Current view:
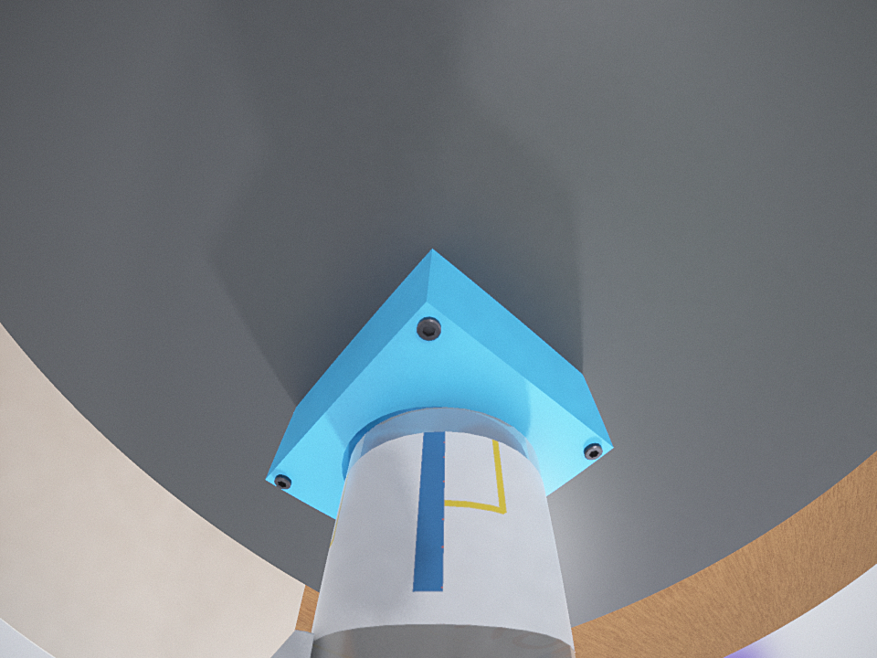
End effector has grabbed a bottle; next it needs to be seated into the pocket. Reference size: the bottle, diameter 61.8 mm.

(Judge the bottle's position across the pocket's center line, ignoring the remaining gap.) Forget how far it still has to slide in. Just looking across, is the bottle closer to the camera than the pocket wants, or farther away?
closer
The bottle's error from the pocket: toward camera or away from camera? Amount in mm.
Toward camera, 9.6 mm.
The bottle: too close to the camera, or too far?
Too close
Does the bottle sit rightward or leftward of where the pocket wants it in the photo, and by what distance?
Rightward, 3.1 mm
